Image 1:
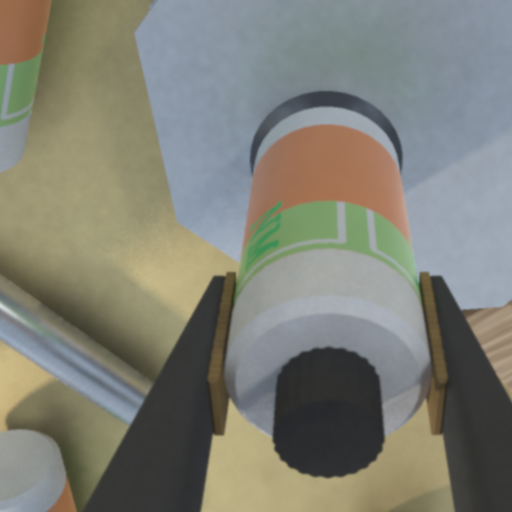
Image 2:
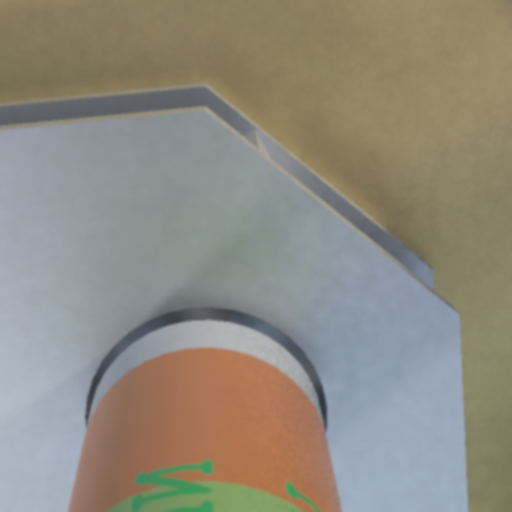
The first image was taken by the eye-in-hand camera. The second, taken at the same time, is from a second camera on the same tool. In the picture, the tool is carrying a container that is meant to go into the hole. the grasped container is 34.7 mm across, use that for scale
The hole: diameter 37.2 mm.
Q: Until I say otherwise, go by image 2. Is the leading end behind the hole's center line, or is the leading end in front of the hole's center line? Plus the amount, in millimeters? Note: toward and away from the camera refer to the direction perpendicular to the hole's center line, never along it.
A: In front, 0.9 mm
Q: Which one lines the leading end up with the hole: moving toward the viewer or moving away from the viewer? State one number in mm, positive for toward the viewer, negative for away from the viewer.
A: -0.9
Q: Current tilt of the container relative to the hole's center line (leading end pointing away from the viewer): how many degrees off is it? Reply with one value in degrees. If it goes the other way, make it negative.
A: -0.1
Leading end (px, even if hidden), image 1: (326, 170)
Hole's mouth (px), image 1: (326, 162)
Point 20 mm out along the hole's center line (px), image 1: (326, 204)
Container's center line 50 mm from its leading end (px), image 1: (327, 294)
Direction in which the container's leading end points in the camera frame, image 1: [-0.01, -0.57, 0.82]
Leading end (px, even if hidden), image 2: (205, 421)
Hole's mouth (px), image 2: (206, 420)
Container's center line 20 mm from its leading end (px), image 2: (205, 496)
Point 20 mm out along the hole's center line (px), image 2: (206, 494)
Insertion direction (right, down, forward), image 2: [0.00, -0.24, 0.97]
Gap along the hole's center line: 2.0 mm
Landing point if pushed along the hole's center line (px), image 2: (205, 414)
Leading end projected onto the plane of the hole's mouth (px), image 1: (326, 166)
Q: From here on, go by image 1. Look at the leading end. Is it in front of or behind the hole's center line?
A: Behind
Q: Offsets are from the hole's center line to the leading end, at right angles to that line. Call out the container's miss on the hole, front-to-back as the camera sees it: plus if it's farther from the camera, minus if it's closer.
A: +0.9 mm
